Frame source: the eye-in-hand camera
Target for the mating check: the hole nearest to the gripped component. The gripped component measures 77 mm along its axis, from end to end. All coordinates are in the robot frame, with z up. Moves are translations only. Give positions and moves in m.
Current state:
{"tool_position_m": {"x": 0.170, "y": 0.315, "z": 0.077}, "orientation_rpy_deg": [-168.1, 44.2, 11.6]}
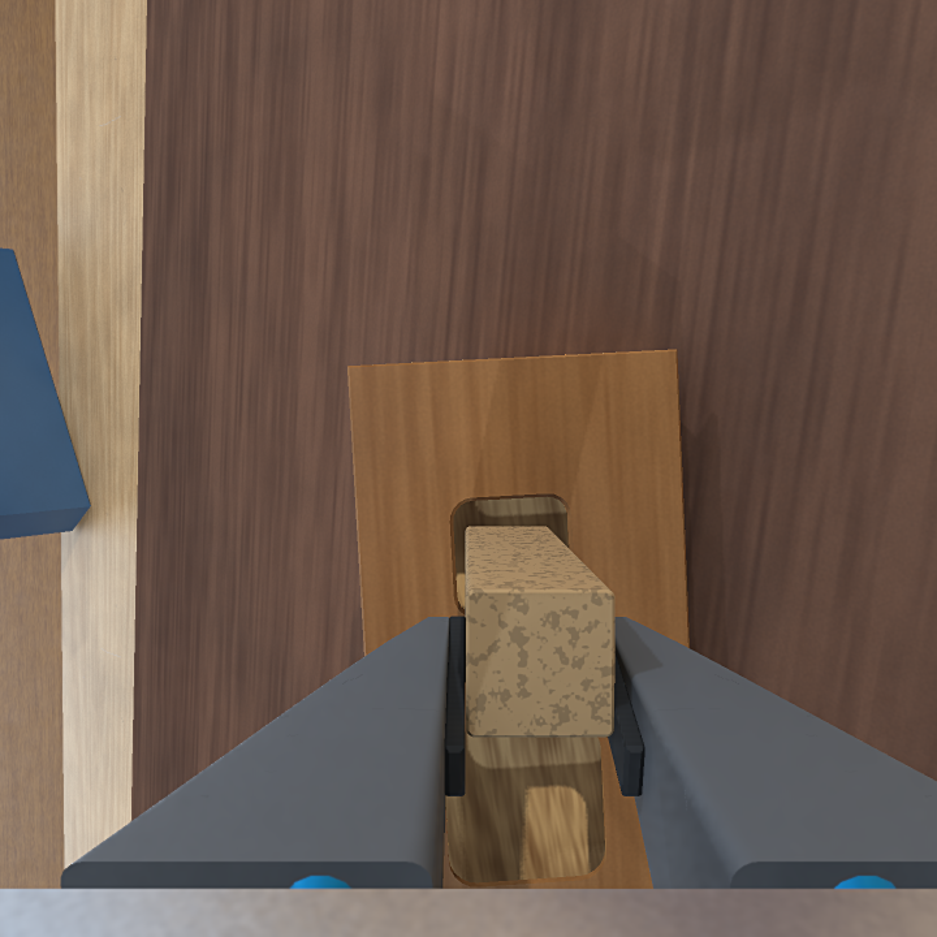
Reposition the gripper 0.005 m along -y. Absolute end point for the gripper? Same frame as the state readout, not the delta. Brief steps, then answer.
Now at {"x": 0.170, "y": 0.315, "z": 0.077}
Move by {"x": 0.000, "y": -0.005, "z": 0.000}
x: 0.170 + 0.000 = 0.170
y: 0.315 - 0.005 = 0.310
z: 0.077 + 0.000 = 0.077
Final answer: {"x": 0.170, "y": 0.310, "z": 0.077}
